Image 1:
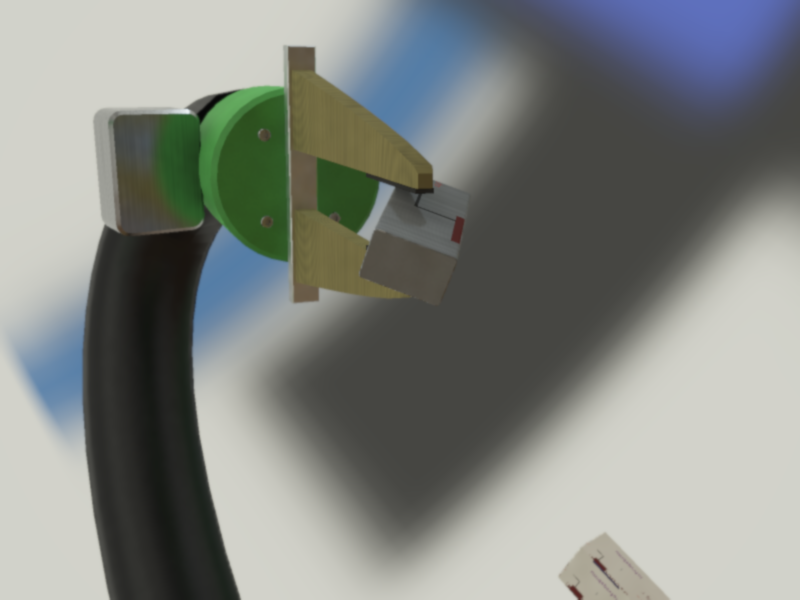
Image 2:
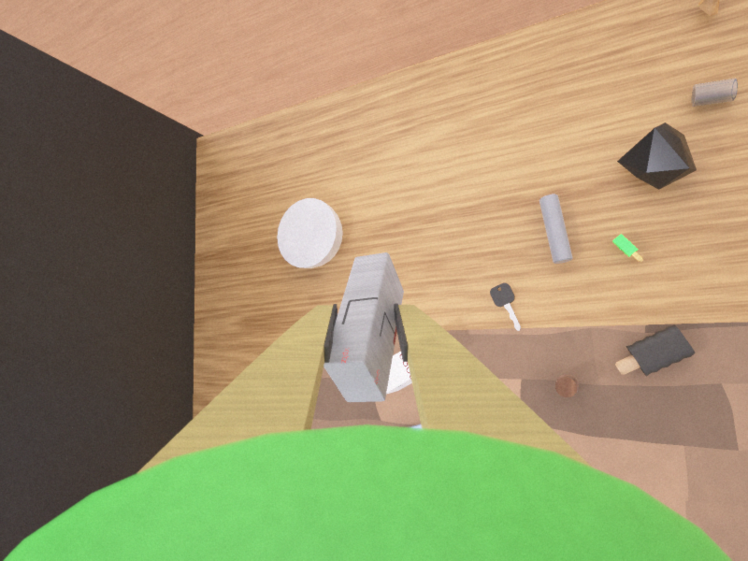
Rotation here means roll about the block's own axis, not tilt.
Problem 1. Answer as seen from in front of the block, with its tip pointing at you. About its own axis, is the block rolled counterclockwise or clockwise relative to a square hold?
Clockwise

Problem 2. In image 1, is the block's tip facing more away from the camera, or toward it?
Toward

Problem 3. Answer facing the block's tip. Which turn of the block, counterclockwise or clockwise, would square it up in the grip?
Counterclockwise

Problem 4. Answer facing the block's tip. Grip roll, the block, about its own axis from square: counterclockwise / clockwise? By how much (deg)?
Clockwise, 19°

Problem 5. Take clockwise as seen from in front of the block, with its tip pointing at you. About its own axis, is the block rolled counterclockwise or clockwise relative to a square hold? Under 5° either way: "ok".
Clockwise
